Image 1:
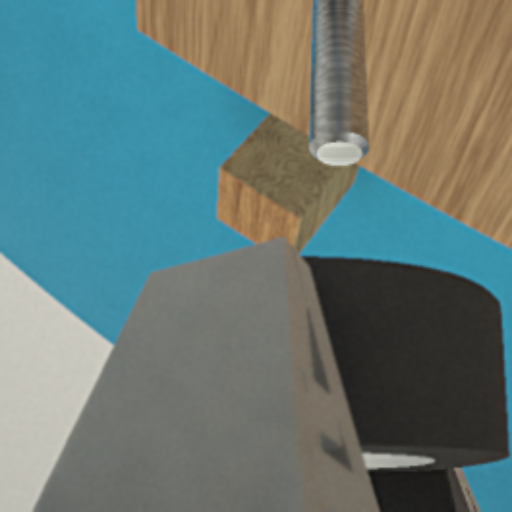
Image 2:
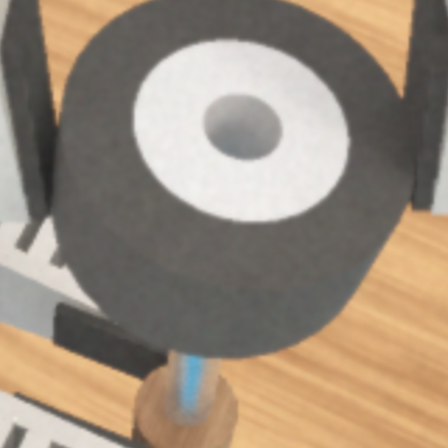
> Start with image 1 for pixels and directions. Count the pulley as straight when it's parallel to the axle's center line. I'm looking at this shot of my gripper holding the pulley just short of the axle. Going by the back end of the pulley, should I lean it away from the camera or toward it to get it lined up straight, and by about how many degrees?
Toward the camera, 6°
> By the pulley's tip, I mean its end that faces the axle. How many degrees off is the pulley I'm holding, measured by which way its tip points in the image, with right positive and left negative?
2°
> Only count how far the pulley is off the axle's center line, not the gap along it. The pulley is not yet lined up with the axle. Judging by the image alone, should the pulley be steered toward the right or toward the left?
Toward the right
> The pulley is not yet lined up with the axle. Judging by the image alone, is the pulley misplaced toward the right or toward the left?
Toward the left
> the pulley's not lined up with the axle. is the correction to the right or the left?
to the right
